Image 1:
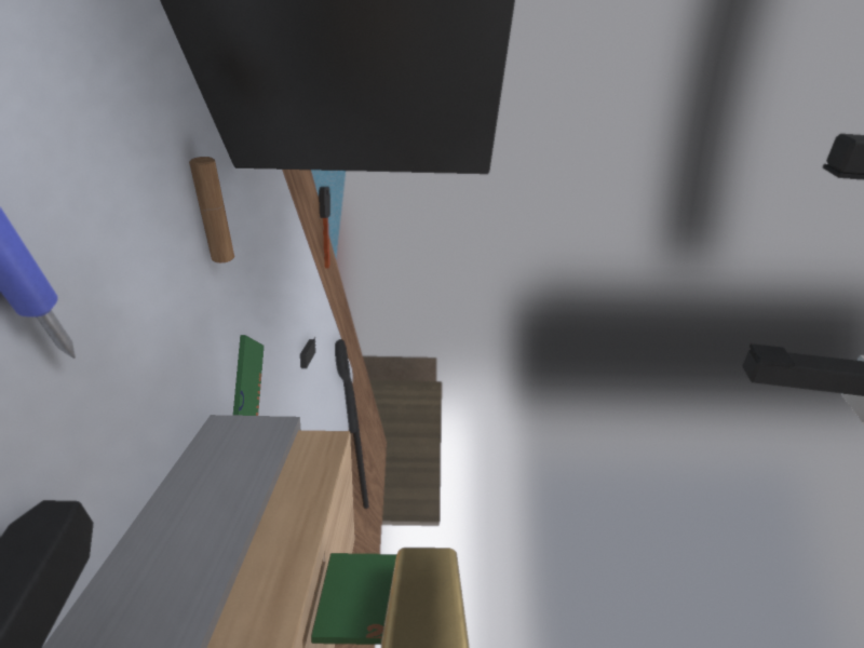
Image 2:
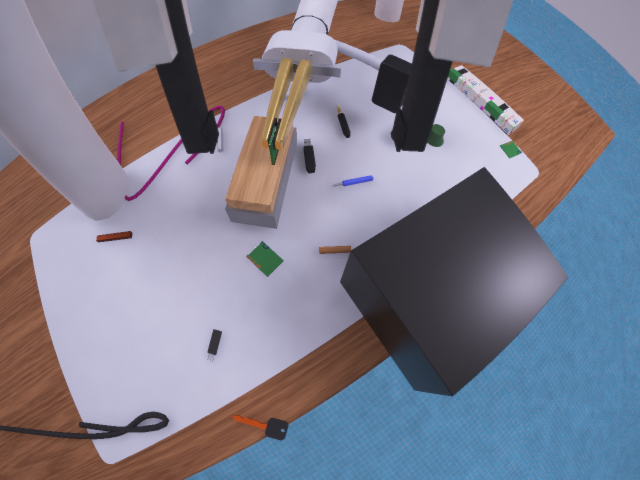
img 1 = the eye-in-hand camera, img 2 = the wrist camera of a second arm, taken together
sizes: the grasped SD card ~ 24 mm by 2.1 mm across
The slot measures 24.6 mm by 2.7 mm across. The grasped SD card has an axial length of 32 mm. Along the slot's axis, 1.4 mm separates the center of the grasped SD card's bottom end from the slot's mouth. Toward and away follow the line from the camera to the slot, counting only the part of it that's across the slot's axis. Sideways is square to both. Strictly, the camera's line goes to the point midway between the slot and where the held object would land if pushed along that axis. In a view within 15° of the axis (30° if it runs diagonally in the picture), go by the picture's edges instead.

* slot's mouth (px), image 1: [315, 597]
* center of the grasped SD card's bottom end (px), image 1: [321, 594]
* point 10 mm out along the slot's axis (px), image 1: [357, 598]
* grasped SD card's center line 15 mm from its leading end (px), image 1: [384, 595]
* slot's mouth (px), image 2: [275, 155]
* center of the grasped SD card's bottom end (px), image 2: [275, 155]
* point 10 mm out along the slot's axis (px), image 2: [274, 149]
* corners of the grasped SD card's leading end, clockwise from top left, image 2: [276, 146], [278, 146], [273, 164], [271, 164]
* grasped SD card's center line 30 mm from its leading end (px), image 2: [272, 136]
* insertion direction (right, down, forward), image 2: [-0.03, 0.38, 0.92]
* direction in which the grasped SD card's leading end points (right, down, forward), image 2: [-0.03, 0.38, 0.92]
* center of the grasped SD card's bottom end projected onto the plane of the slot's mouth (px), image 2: [275, 155]
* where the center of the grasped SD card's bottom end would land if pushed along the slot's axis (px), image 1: [315, 594]
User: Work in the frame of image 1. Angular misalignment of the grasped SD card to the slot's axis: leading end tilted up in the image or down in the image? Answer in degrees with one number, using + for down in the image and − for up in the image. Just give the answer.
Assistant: 0
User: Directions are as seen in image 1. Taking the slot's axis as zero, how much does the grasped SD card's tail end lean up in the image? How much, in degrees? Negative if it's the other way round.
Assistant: 0
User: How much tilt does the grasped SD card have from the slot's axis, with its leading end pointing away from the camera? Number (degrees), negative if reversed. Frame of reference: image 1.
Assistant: 0
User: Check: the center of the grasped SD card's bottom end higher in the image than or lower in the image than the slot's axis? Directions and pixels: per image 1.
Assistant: higher
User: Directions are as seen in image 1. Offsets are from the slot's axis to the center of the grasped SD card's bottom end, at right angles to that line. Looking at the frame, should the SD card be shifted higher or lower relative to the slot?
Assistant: Lower
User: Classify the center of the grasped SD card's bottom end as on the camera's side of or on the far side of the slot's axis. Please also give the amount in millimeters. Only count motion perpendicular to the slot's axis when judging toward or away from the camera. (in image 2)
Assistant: camera's side, 0.9 mm
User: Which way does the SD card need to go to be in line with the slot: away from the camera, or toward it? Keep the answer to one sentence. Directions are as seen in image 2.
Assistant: It needs to go away from the camera.
